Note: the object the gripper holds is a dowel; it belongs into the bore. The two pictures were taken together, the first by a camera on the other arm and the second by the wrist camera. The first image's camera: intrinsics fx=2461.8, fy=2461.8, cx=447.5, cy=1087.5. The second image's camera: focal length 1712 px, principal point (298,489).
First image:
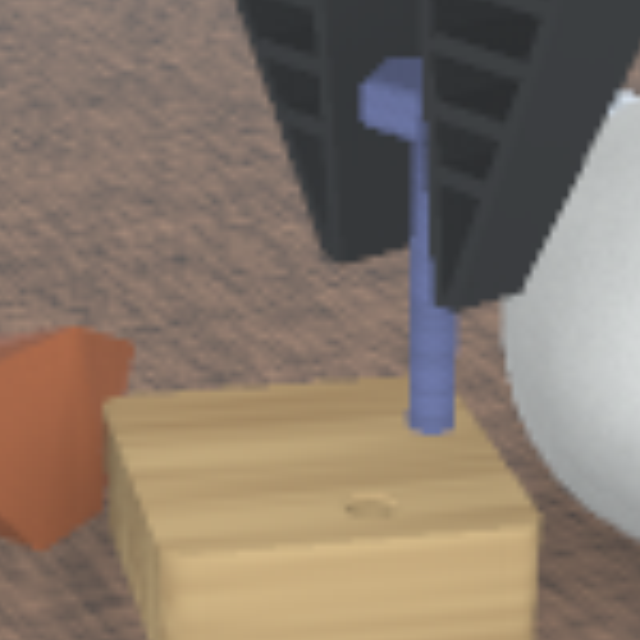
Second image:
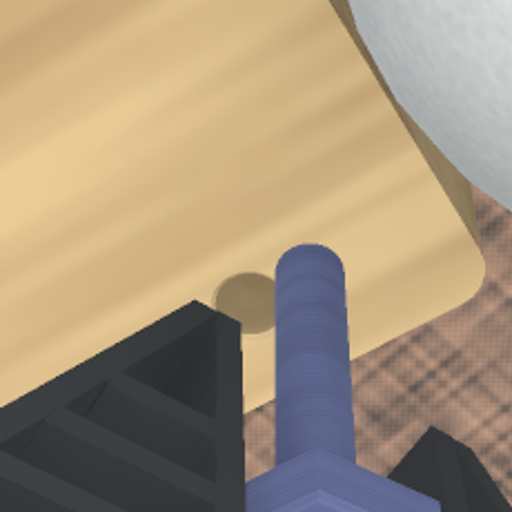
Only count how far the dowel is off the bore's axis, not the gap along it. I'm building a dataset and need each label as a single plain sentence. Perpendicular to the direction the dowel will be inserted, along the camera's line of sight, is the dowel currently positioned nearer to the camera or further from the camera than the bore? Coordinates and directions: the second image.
It is positioned nearer to the camera.
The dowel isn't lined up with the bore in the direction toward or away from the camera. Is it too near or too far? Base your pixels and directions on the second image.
Too near
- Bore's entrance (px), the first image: (371,507)
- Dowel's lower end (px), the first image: (430,425)
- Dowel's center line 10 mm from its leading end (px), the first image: (432,344)
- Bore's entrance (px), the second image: (250,306)
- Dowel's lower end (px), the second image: (309,274)
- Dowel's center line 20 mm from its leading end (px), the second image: (314,416)
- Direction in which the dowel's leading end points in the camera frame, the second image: [-0.01, -0.60, 0.80]
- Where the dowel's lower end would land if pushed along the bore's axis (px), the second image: (308,226)
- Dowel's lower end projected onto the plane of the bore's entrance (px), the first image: (429,487)
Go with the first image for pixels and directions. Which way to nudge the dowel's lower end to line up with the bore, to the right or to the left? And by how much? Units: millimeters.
7 mm left
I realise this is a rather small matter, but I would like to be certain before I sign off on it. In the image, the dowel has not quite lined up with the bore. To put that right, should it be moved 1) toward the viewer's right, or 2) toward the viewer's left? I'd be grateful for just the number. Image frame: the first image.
2
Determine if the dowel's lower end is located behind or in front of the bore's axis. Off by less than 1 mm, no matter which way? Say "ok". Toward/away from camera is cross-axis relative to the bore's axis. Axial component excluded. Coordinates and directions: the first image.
Behind
